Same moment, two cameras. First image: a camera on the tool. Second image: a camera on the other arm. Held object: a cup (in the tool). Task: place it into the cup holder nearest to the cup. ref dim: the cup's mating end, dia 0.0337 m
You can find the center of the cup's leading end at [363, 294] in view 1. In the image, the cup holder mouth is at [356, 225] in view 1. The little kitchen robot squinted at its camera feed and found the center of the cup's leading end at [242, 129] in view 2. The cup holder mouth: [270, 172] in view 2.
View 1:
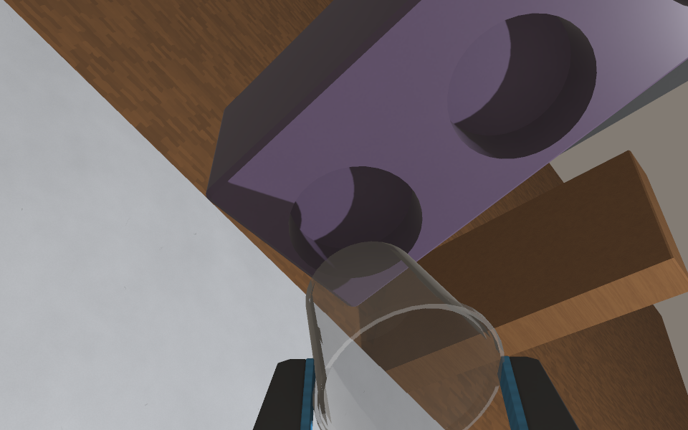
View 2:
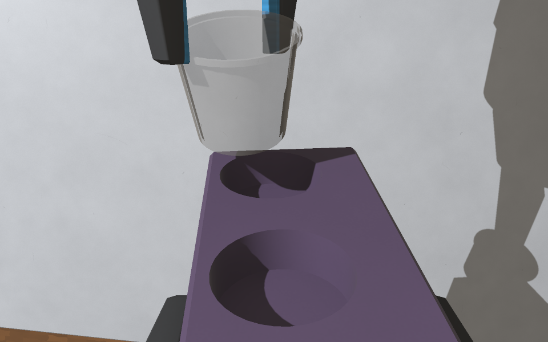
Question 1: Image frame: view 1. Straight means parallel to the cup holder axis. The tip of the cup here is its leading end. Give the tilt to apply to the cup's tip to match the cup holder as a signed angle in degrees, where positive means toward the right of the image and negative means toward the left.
+10.4°
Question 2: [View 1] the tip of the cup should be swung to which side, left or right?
right
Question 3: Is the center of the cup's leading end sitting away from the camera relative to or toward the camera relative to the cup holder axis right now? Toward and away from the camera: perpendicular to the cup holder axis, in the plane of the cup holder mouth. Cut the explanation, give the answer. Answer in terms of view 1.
Away
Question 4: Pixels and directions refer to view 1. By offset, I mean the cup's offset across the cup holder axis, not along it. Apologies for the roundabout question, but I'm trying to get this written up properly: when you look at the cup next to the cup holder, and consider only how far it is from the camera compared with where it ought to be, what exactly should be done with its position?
Move it closer to the camera
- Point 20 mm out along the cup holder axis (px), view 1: [364, 268]
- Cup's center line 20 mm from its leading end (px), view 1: [386, 337]
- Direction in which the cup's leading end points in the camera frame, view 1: [-0.25, -0.42, 0.87]
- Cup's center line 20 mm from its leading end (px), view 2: [238, 82]
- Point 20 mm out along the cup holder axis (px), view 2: [270, 123]
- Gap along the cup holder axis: 14.6 mm
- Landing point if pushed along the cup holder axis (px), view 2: [243, 164]
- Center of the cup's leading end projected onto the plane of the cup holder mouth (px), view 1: [358, 262]
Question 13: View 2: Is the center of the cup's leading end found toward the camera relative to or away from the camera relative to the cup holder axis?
Away
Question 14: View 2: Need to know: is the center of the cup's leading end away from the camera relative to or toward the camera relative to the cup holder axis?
Away
